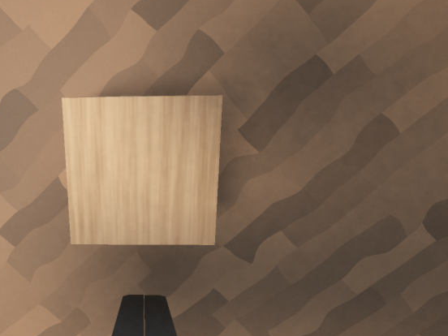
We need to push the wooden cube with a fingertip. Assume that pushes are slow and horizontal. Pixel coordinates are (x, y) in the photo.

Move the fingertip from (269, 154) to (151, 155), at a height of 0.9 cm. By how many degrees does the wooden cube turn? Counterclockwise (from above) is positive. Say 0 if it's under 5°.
0

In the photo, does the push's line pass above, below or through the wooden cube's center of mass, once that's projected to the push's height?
Through it

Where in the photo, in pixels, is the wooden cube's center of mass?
(142, 160)

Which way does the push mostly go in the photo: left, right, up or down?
left
